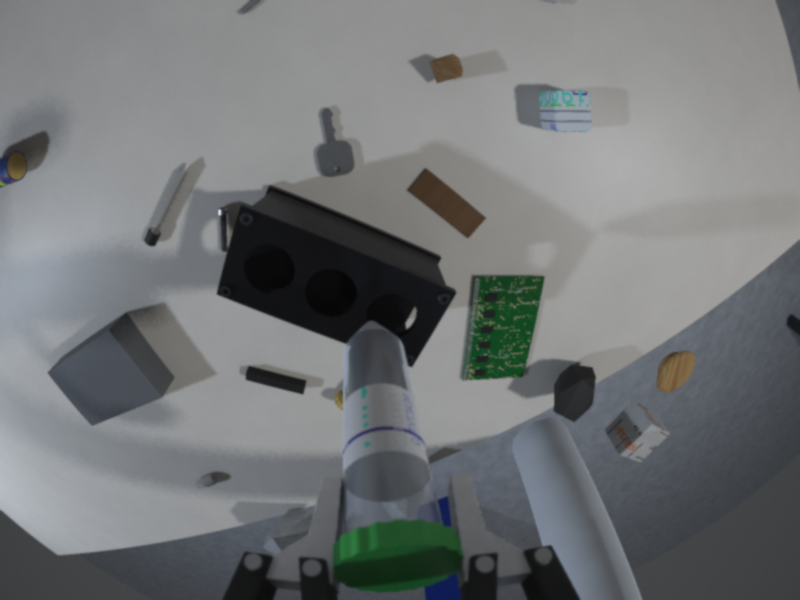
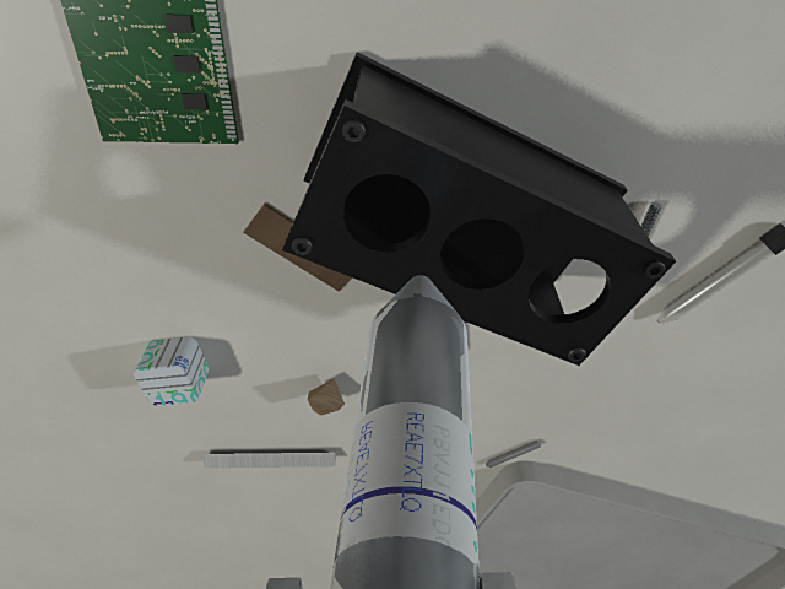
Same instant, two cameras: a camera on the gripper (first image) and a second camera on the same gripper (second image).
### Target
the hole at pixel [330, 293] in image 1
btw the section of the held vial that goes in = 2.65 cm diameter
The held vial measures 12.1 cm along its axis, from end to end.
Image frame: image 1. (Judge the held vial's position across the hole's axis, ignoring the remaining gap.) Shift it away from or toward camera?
Toward
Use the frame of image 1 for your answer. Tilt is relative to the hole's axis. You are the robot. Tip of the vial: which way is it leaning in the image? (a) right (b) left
b
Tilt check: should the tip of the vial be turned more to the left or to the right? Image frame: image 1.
right
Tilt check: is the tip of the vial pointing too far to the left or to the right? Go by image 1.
left
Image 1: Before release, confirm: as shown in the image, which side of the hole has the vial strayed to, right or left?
Right
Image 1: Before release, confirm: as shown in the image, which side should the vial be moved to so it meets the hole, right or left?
Left
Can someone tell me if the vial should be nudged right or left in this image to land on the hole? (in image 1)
It should be nudged left.
